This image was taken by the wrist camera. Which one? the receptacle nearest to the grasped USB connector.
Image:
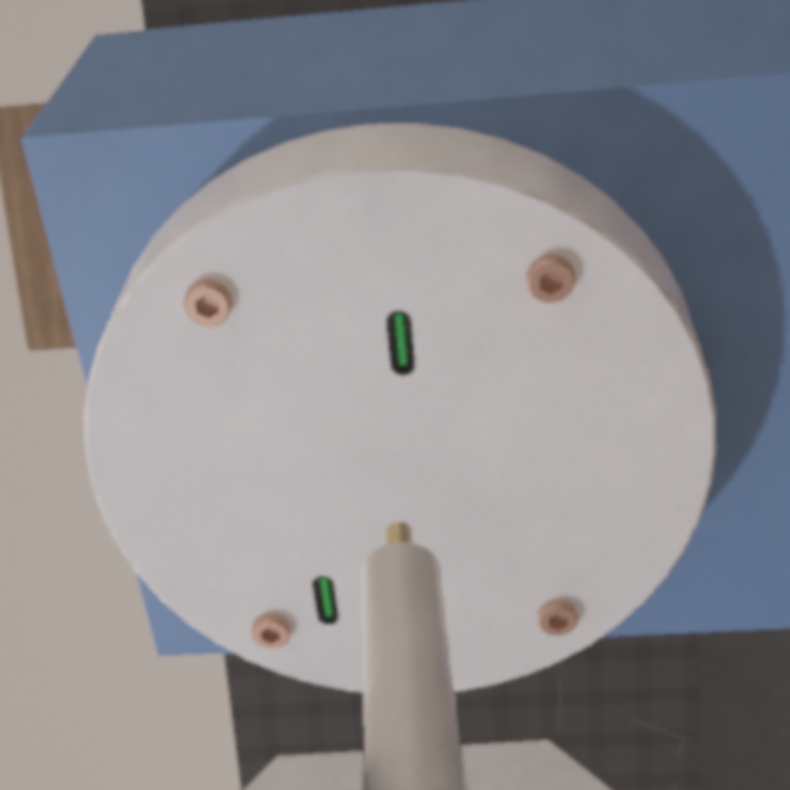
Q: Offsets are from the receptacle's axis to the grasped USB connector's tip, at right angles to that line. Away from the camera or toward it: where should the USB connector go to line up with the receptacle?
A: Away from it

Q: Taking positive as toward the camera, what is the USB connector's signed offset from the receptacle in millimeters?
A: +2.2 mm

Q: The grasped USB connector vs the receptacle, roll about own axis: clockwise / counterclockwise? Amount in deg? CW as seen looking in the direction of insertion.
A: clockwise, 2°

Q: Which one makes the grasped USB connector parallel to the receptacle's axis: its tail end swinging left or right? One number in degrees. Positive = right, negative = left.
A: -4

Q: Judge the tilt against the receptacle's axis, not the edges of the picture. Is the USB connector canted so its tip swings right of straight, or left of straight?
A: Left

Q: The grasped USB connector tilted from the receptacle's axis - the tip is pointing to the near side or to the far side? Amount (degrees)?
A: far side, 1°

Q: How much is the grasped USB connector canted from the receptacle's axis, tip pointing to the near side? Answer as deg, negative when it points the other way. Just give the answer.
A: -1

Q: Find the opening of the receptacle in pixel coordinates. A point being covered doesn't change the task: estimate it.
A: (400, 343)

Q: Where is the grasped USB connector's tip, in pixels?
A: (400, 556)

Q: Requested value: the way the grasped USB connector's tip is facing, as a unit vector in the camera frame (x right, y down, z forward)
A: [-0.02, -0.58, 0.81]

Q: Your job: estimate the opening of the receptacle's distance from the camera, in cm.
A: 15.8 cm

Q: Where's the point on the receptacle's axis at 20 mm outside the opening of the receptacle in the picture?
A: (395, 434)

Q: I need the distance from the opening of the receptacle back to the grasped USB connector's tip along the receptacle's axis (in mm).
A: 44.1 mm

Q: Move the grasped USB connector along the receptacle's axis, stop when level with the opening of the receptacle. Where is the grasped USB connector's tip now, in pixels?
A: (410, 327)
